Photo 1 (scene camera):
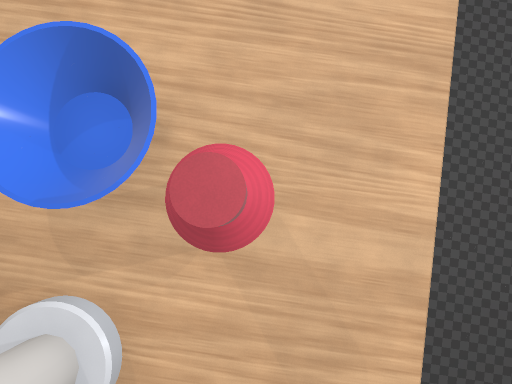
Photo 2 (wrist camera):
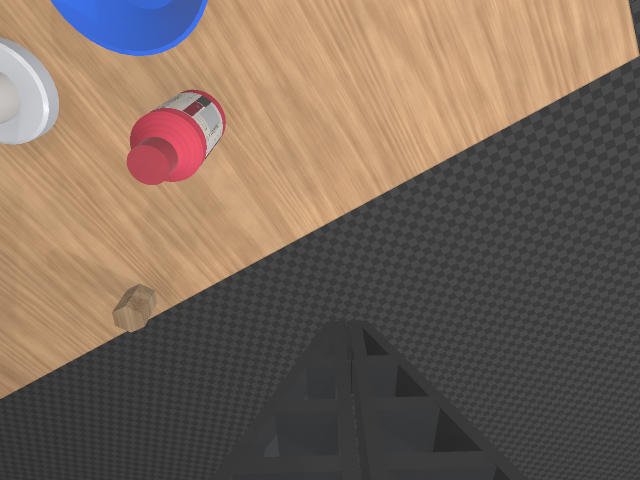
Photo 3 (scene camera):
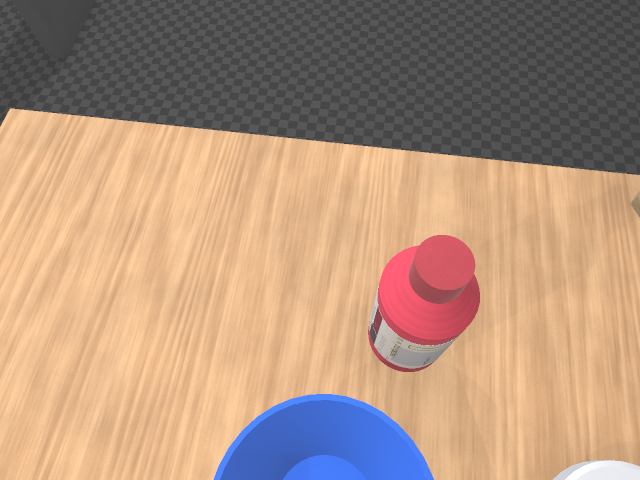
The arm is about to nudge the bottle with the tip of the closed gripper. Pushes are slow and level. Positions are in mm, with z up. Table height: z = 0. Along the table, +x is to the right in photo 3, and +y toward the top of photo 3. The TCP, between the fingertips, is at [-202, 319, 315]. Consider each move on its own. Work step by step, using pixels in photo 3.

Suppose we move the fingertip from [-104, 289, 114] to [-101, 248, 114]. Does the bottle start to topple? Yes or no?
Center of mass: [418, 310]
Path: [425, 214] to [439, 287]
The push is 114 mm up, and the edge of the base is 27 mm past the center of mass.
Tipping takes table friction over about 0.2, and most tables have more.
Answer: Yes

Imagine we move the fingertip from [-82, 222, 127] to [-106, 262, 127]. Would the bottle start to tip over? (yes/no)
Center of mass: [418, 310]
Path: [493, 331] to [431, 251]
The push is 127 mm up, and the edge of the base is 27 mm past the center of mass.
Tipping takes table friction over about 0.2, and most tables have more.
Answer: yes
